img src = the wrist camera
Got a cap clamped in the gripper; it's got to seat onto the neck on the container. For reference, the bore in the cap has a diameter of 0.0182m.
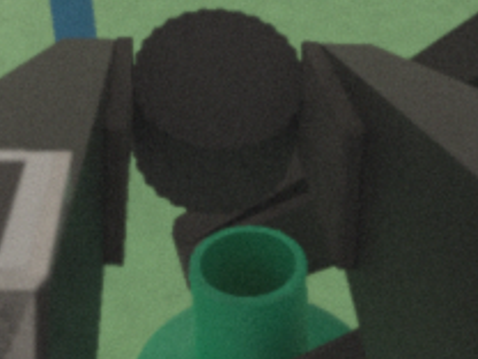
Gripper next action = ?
Swing the cap's back end 5 degrees left and 22 degrees to the far side, pivoting on its leading end. Move the cap 4.1 mm right and 1.4 mm to the far side. Then push it straight on.

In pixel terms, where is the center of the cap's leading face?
(211, 143)

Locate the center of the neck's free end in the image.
(247, 262)

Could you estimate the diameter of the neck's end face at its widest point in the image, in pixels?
117

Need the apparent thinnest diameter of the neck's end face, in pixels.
80

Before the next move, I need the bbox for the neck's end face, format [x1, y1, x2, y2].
[189, 224, 306, 304]

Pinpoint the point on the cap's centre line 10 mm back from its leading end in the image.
(215, 102)

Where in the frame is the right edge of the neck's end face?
(306, 260)

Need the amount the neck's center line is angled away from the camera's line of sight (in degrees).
49

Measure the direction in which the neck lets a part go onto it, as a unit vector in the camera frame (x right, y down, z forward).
[0.07, 0.89, 0.45]

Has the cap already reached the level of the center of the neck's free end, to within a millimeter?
no

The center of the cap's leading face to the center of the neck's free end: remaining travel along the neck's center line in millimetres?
23.0 mm

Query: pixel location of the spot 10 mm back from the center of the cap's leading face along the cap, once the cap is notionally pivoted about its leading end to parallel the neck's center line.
(207, 82)

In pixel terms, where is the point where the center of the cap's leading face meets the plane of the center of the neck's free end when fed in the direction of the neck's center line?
(220, 270)
